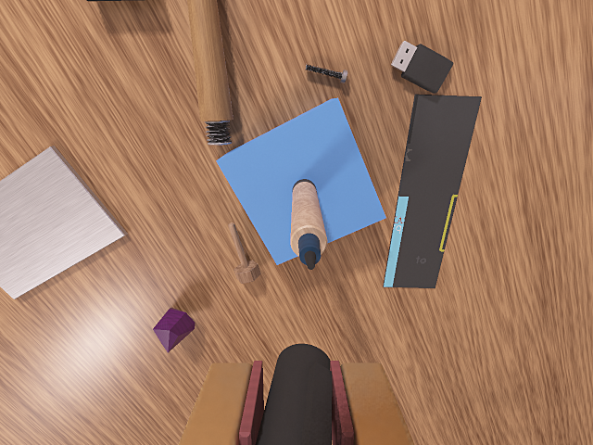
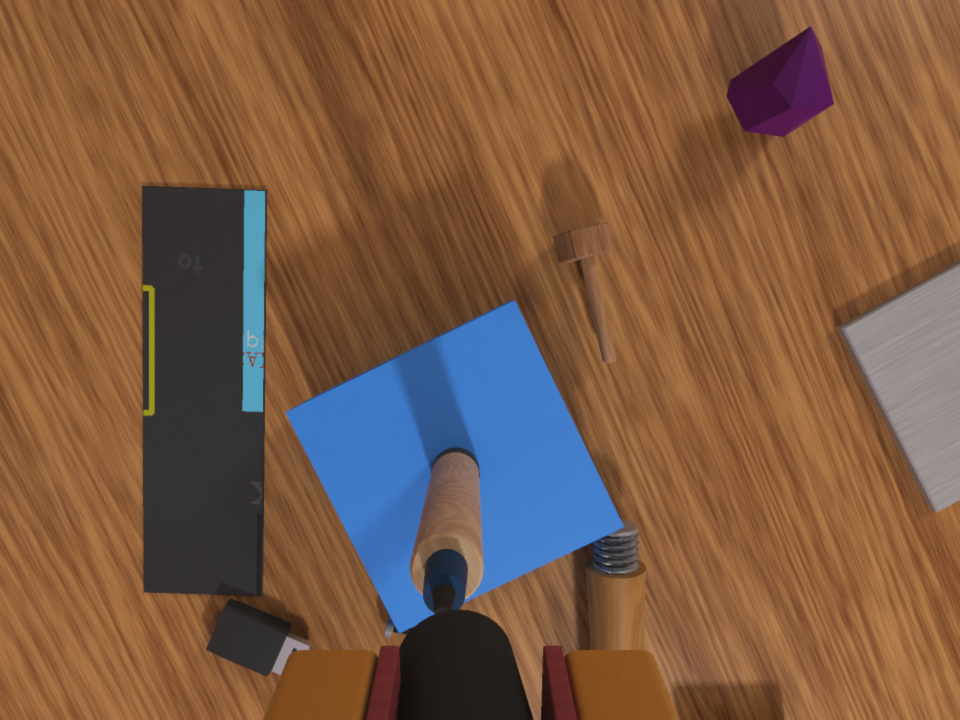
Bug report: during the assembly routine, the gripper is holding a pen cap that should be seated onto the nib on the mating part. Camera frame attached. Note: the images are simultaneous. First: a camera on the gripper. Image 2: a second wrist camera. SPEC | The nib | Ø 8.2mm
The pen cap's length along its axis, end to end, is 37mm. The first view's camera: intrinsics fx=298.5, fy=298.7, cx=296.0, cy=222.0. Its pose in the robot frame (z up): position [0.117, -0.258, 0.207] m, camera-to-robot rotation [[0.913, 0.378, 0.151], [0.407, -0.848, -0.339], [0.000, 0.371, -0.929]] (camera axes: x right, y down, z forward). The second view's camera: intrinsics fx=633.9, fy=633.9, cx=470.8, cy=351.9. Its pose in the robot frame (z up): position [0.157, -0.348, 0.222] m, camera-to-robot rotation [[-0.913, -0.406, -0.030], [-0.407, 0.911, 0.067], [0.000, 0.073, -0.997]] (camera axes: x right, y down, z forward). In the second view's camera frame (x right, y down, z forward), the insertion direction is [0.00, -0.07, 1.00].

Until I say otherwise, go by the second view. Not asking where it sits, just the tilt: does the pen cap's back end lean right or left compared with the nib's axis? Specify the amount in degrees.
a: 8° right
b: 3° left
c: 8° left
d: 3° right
a

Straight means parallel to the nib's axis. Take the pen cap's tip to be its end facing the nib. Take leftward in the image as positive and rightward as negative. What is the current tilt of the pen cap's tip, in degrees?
8°

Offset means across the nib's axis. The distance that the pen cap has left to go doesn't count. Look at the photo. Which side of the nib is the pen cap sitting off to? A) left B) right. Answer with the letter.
B

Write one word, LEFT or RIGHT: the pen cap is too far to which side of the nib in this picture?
RIGHT

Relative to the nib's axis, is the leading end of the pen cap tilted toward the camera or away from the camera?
toward

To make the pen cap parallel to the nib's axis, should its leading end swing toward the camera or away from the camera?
away

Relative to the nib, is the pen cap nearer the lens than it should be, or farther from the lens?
Nearer

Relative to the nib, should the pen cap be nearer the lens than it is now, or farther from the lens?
Farther

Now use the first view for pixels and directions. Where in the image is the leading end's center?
[304, 366]

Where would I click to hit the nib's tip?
[311, 266]

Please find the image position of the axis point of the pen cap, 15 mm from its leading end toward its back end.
[296, 424]

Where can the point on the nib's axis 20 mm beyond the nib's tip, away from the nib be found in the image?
[314, 305]

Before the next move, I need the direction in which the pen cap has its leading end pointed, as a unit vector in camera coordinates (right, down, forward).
[0.12, -0.28, 0.95]

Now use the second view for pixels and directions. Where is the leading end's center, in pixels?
[454, 662]

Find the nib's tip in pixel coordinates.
[442, 614]

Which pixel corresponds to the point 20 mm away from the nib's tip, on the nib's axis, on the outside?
[435, 688]

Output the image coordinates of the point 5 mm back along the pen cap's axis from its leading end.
[459, 693]

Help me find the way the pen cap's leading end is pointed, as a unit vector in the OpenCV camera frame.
[-0.12, -0.16, 0.98]

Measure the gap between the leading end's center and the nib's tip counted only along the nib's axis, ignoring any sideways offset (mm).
31 mm

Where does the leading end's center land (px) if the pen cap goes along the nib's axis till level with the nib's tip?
[459, 556]

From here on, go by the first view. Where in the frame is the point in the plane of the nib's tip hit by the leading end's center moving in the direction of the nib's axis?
[302, 291]
